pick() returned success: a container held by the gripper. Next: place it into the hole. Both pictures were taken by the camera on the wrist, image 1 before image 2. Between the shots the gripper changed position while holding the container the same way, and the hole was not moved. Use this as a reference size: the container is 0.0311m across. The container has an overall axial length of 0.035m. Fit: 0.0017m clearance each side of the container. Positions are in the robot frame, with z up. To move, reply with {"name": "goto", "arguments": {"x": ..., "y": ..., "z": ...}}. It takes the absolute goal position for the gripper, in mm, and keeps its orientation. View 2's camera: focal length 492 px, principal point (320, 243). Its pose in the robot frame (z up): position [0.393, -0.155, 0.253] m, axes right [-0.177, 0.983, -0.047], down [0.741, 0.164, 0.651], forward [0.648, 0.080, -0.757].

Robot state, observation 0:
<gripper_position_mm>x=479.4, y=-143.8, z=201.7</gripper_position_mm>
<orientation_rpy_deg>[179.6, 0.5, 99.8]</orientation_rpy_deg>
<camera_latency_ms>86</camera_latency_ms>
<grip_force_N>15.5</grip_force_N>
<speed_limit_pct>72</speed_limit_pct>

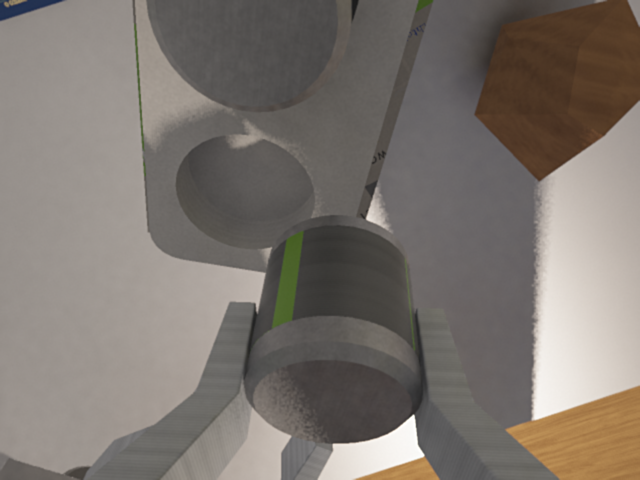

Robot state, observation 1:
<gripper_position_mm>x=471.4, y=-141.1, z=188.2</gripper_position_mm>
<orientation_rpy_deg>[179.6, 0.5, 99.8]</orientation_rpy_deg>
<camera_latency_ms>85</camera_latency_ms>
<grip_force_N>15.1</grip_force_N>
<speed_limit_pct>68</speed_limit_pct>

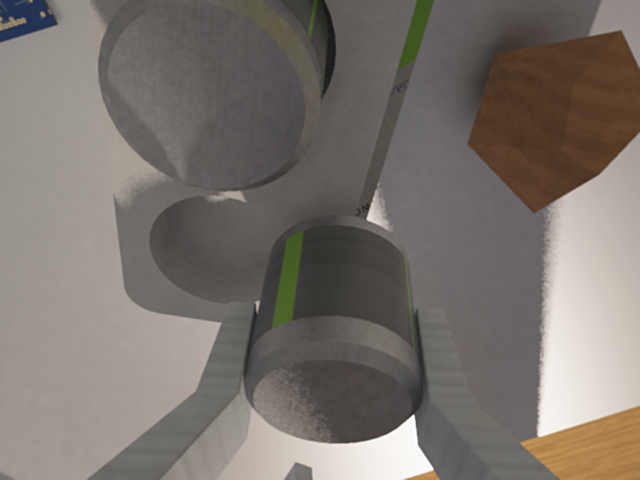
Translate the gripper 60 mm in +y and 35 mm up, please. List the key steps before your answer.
Now at x=471.4, y=-141.1, z=188.2
Move by x=0.0, y=60.0, z=35.0
x: 471.4 + 0.0 = 471.4
y: -141.1 + 60.0 = -81.1
z: 188.2 + 35.0 = 223.2
Answer: {"name": "goto", "arguments": {"x": 471.4, "y": -81.1, "z": 223.2}}
